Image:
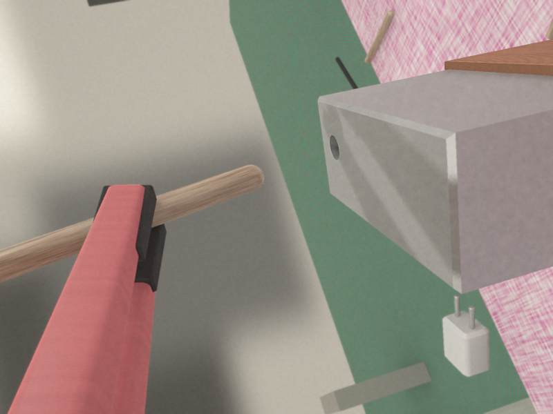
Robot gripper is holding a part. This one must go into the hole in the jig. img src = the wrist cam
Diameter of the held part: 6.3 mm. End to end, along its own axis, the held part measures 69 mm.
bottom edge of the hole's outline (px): (337, 160)
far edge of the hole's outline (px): (330, 148)
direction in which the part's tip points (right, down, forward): [0.90, -0.34, 0.28]
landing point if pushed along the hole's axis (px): (349, 153)
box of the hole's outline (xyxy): [329, 135, 339, 160]
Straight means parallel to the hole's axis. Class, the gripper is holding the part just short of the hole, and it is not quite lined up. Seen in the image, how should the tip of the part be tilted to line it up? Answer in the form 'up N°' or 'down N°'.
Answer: down 6°
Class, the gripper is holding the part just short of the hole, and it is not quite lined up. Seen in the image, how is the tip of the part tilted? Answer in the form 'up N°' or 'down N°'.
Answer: up 6°
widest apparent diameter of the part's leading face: 12 px
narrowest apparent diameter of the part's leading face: 3 px
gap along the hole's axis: 22 mm
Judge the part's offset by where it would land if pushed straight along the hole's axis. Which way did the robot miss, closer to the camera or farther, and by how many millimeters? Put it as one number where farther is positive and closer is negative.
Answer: -10 mm
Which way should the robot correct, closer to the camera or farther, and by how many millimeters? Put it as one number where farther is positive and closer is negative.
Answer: +10 mm
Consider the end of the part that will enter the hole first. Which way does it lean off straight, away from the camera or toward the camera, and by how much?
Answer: Away from the camera, 7°
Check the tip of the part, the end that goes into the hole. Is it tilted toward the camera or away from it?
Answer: Away from it
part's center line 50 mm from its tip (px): (48, 249)
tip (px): (262, 173)
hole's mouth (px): (334, 147)
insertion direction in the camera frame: [0.95, -0.24, 0.18]
